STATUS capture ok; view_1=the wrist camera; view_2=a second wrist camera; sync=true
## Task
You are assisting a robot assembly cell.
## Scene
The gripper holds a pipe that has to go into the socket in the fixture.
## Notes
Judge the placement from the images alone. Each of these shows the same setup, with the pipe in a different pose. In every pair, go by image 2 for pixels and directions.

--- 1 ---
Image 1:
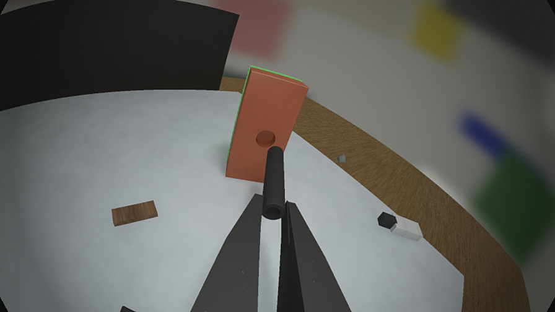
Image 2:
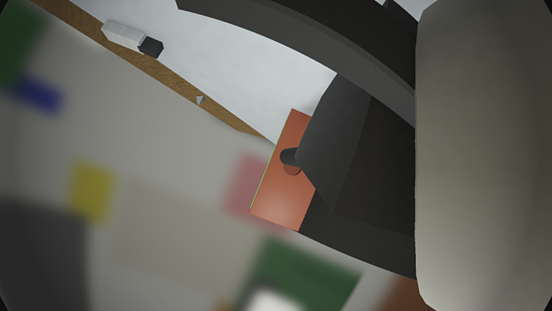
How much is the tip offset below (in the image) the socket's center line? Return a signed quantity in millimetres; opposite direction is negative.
-8.5
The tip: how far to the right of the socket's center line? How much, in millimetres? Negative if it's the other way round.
-7.4
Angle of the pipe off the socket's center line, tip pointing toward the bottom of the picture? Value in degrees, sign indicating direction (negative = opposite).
-5
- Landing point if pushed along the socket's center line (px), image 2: [285, 158]

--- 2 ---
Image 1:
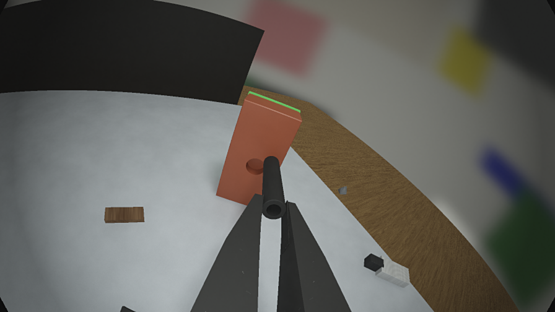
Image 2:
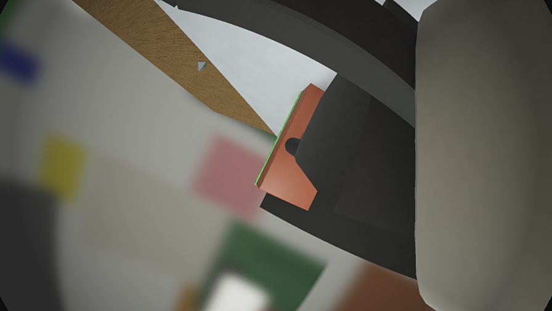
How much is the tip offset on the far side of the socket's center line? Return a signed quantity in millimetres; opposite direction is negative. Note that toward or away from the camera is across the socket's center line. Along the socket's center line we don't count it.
-18.2
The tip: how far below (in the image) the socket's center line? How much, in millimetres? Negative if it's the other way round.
1.1
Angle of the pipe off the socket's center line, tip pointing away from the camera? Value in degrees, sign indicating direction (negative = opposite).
6
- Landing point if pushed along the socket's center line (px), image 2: [292, 145]

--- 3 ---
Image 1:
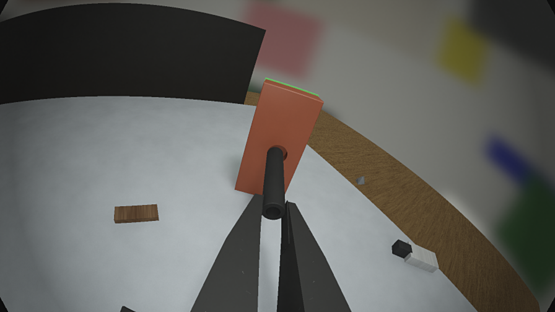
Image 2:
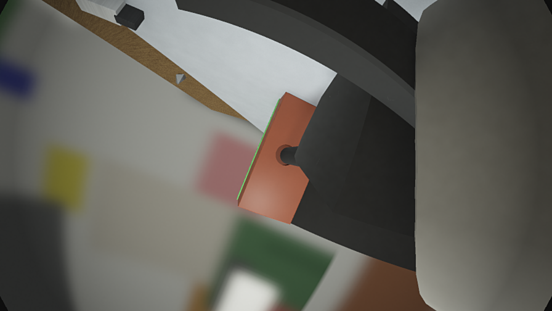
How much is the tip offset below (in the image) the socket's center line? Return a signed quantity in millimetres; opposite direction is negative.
0.5
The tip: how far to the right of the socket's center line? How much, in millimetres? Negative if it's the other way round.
2.1
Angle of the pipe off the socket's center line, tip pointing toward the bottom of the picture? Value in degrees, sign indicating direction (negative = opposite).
0
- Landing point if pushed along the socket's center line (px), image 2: [287, 155]

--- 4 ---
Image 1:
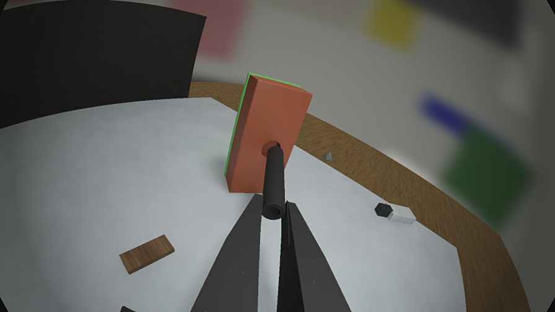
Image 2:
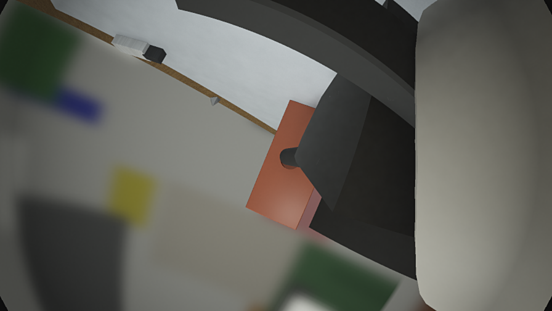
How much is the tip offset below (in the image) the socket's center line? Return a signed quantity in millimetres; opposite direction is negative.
-1.9
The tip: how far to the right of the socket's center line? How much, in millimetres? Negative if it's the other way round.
-2.3
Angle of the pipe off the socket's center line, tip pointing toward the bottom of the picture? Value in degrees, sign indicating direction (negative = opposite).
-7
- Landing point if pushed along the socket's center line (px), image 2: [288, 157]

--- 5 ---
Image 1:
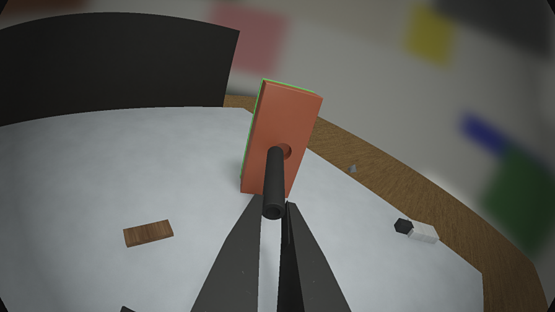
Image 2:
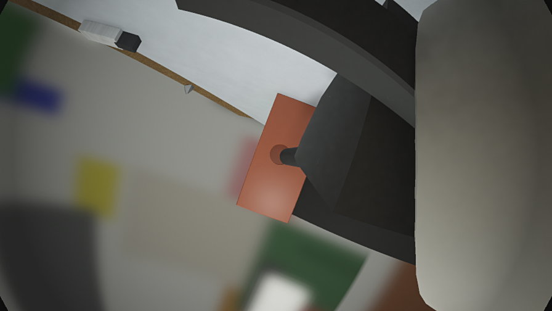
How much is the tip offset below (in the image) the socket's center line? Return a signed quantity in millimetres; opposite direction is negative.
2.2
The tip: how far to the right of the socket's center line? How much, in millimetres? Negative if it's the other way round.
7.2
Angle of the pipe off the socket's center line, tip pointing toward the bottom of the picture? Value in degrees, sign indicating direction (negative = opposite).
0
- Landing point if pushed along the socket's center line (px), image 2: [287, 156]
